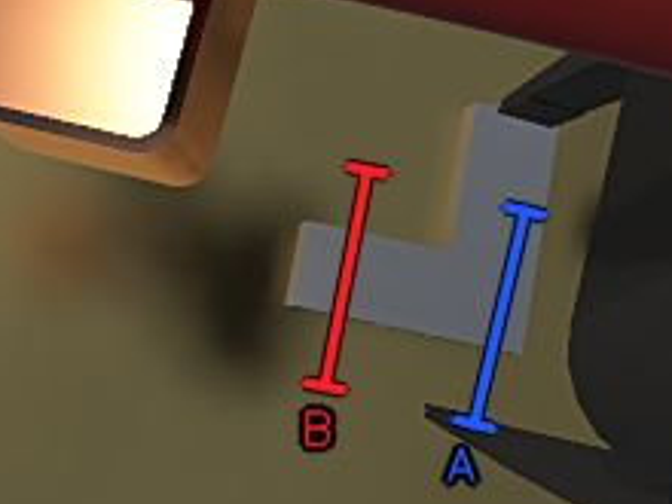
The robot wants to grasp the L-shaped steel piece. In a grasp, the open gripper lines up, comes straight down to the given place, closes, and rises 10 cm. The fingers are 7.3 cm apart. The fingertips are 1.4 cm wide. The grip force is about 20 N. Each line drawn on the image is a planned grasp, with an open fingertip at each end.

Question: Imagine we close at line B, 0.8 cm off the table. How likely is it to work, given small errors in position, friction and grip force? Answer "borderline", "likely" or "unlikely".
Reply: likely
